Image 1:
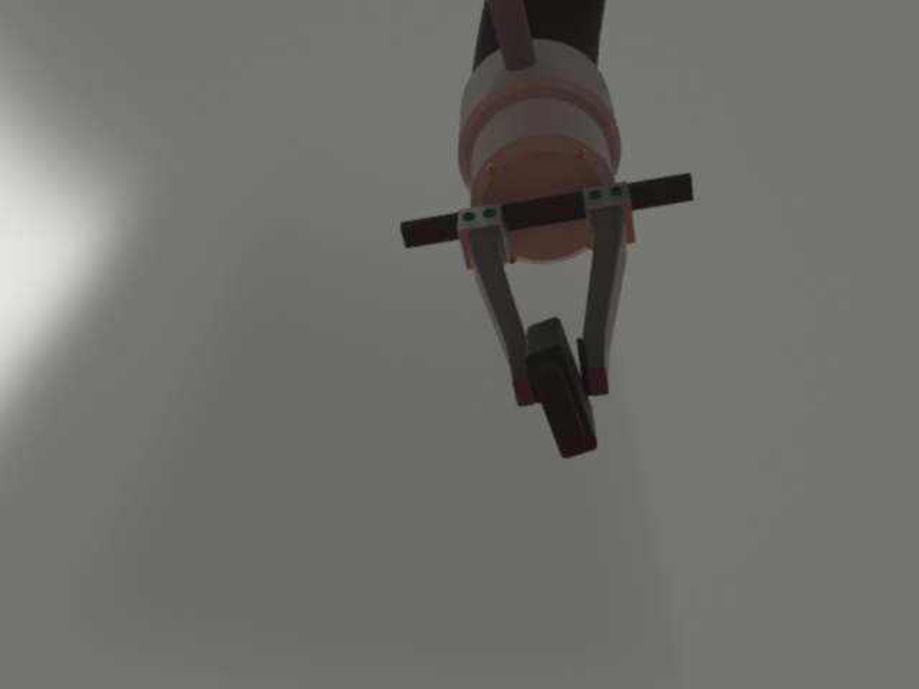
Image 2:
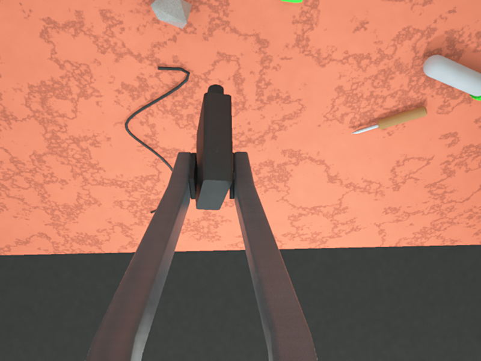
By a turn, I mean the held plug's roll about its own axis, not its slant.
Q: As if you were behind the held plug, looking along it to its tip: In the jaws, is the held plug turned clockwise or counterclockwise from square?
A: clockwise

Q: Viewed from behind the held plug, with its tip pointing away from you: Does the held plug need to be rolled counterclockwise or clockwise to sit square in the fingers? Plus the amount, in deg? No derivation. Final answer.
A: 10.6 deg counterclockwise

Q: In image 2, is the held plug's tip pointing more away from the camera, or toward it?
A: away

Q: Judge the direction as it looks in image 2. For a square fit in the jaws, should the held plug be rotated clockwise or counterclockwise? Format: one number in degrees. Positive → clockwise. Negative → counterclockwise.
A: -10.6

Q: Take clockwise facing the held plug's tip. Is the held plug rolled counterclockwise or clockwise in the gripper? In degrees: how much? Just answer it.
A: 10.6 deg counterclockwise
